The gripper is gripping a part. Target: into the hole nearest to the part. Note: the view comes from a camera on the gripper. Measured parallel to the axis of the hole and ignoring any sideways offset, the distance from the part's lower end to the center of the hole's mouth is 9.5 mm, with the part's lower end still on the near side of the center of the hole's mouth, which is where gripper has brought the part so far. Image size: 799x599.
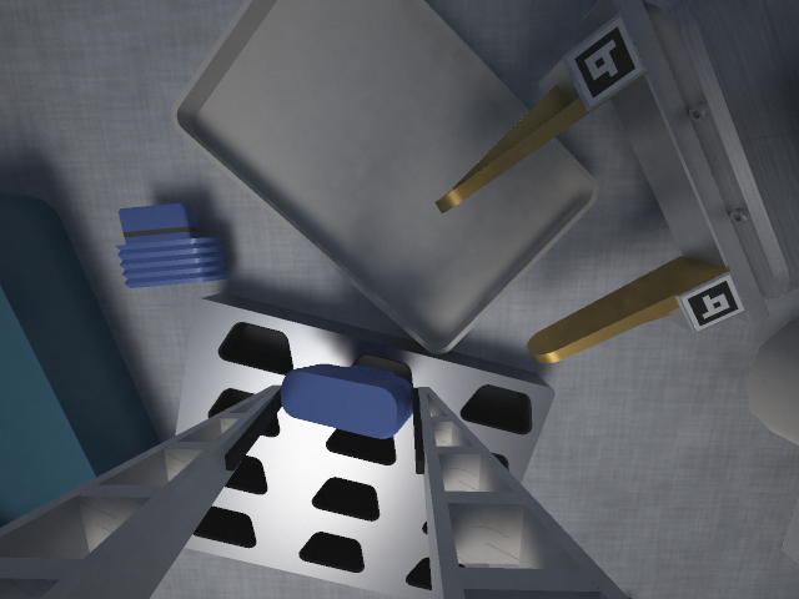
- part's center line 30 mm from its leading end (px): [344, 398]
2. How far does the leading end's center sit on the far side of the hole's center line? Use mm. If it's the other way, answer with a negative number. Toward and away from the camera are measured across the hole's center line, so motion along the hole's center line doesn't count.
-0.4
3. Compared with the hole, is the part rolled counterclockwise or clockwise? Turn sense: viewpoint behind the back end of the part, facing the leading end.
counterclockwise
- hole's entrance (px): [380, 378]
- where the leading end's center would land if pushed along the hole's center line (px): [374, 376]
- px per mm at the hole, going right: 2.0
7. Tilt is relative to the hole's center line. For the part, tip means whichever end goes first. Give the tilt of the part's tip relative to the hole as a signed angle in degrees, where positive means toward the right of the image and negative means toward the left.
+17.1°
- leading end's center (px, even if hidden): [372, 385]
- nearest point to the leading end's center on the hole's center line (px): [379, 387]
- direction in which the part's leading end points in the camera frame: [0.26, 0.10, 0.96]
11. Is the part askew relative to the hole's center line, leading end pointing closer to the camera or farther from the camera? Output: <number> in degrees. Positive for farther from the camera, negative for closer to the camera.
+13.2
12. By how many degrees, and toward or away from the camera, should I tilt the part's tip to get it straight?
13.2 degrees, toward the camera.
